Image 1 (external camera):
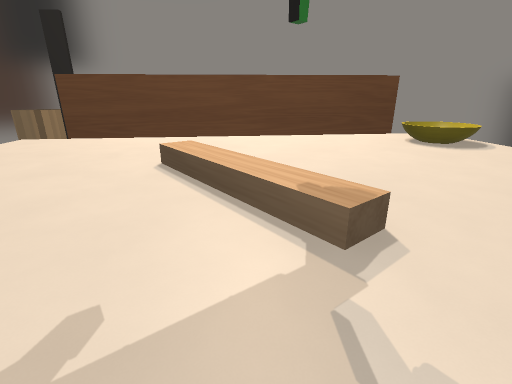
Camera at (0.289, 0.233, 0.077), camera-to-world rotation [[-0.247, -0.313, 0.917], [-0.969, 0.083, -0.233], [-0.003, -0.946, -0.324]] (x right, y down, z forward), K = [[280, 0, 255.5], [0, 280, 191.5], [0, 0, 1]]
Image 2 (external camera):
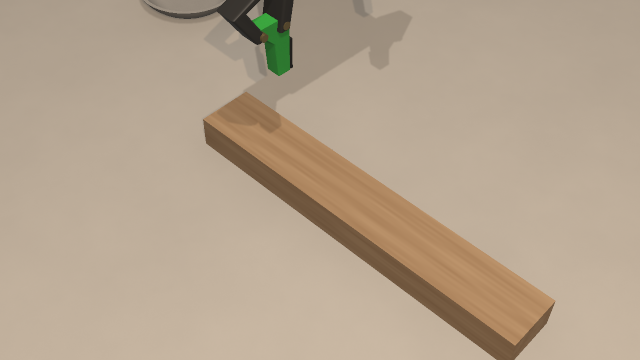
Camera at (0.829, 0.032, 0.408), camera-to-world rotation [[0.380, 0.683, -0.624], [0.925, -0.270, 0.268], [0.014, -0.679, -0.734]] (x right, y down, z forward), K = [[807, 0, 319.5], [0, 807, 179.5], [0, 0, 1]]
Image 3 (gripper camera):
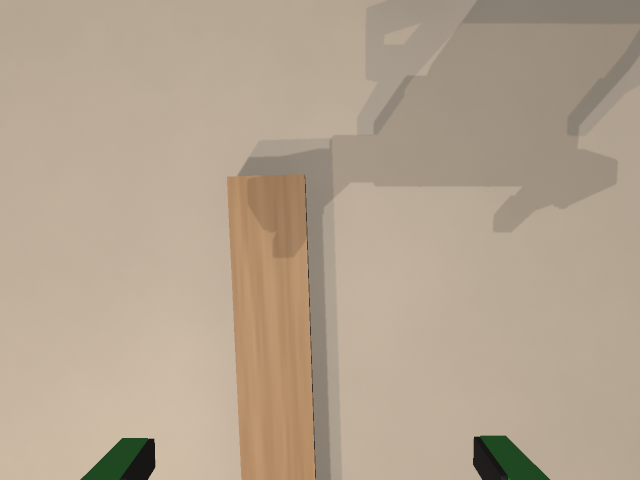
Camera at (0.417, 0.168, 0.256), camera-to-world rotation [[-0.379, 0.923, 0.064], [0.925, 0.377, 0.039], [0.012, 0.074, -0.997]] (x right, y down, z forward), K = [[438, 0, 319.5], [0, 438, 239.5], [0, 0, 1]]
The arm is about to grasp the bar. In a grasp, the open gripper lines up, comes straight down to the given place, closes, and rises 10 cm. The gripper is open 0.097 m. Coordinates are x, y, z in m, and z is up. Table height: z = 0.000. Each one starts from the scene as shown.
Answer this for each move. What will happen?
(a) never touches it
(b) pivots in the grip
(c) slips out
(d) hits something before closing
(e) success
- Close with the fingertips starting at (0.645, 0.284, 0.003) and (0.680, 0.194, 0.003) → a
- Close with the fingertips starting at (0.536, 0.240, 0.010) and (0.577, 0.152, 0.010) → e
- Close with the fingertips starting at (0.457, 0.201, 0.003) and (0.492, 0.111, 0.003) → e
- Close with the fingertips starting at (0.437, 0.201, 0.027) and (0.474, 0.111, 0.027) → a
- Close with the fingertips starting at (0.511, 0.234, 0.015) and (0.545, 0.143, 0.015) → e
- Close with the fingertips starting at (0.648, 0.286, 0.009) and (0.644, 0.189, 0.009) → c
